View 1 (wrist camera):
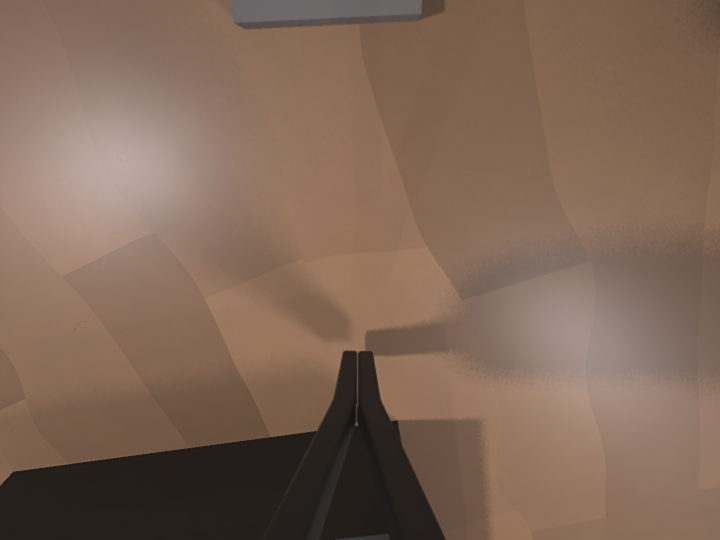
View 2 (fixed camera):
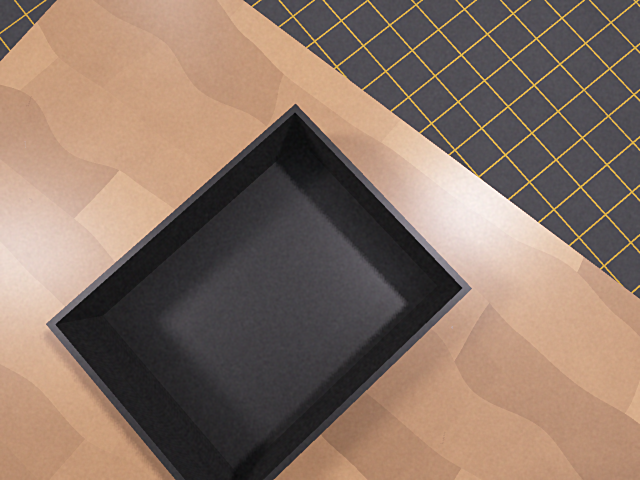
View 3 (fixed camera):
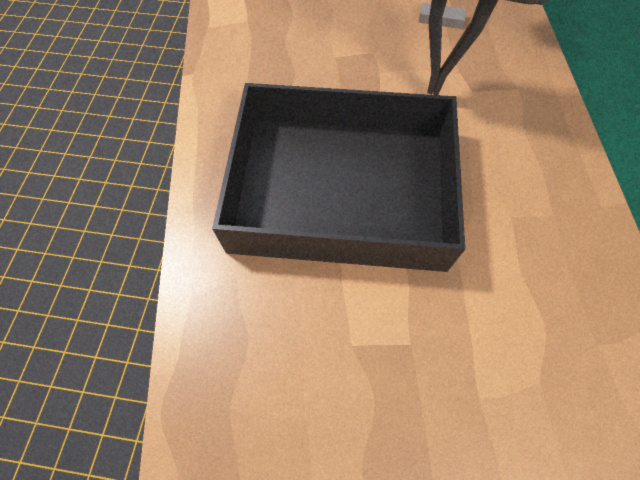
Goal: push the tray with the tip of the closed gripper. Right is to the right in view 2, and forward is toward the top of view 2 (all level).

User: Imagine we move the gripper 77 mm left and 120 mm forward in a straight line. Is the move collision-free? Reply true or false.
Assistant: false
